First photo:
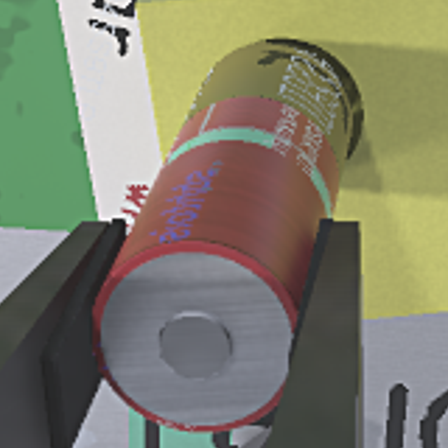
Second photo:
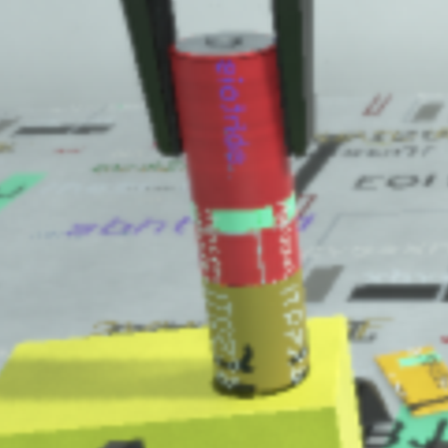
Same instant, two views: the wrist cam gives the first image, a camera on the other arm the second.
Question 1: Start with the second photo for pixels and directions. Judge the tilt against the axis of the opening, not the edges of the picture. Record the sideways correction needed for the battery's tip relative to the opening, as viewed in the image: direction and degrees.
Right, 3°

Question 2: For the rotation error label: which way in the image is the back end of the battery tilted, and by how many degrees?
Right, 3°

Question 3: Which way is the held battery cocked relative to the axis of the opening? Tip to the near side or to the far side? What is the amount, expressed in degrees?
2° to the far side

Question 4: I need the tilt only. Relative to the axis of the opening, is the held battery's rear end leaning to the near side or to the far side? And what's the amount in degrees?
2° to the near side

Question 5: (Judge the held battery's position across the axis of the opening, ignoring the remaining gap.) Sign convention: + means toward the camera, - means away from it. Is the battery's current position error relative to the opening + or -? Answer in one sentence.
The error is +.

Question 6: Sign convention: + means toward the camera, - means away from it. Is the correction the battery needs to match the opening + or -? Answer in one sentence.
The correction is -.
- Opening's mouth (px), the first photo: x=284, y=114
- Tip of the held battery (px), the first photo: x=275, y=116
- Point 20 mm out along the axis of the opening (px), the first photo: x=275, y=167
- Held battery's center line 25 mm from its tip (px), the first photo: x=252, y=181
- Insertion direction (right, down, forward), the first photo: [-0.05, -0.43, 0.90]
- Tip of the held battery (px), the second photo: x=263, y=370
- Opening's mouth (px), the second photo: x=259, y=377
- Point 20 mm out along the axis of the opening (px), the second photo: x=245, y=292
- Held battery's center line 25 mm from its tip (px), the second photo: x=250, y=263
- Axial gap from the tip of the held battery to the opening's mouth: 1.7 mm
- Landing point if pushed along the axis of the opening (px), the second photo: x=264, y=377
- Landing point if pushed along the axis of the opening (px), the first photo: x=275, y=111
